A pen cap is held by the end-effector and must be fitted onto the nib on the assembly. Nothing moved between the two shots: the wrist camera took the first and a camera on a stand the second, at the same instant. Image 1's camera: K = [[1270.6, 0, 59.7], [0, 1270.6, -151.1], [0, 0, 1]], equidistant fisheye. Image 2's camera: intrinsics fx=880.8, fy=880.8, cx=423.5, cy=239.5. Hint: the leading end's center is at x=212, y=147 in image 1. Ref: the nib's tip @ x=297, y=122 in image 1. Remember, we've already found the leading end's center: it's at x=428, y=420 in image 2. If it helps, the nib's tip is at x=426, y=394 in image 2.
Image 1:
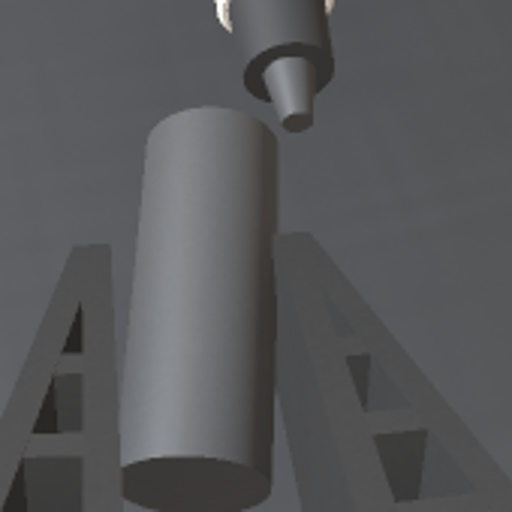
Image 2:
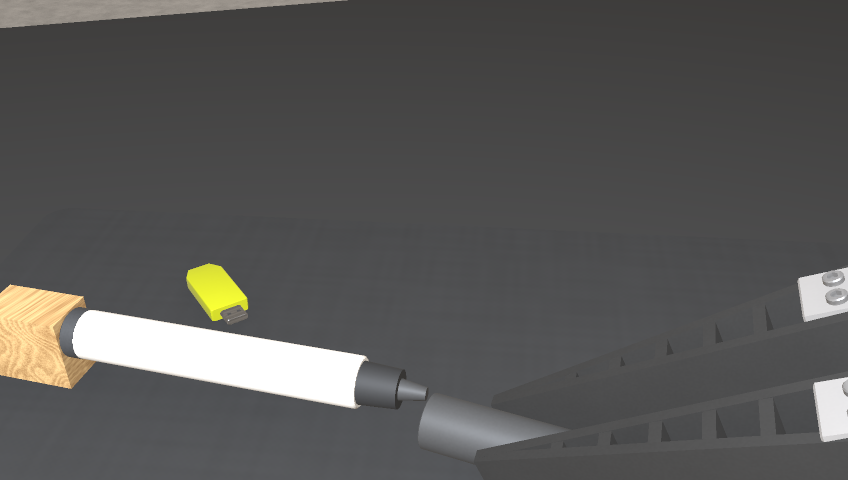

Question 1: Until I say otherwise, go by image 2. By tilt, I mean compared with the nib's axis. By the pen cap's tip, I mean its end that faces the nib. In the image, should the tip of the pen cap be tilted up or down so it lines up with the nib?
down
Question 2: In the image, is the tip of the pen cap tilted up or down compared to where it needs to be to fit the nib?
up
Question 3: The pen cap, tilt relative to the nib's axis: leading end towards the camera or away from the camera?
Away
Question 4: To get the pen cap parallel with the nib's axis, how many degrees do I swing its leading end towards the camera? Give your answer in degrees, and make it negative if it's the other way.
6
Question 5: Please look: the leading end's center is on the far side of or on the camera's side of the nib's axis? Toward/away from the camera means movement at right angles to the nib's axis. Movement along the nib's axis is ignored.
Camera's side
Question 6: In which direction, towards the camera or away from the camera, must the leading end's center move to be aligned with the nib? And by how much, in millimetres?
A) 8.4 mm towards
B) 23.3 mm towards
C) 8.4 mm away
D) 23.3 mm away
C
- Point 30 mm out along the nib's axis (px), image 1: x=332, y=326
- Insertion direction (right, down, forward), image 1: [-0.01, -0.63, 0.78]
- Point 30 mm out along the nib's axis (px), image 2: x=525, y=411
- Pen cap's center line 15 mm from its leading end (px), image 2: x=477, y=434
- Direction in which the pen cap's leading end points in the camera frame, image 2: [-0.92, -0.19, 0.34]
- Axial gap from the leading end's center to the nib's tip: 3.5 mm
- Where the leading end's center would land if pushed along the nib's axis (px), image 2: x=416, y=418
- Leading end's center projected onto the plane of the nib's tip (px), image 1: x=210, y=125
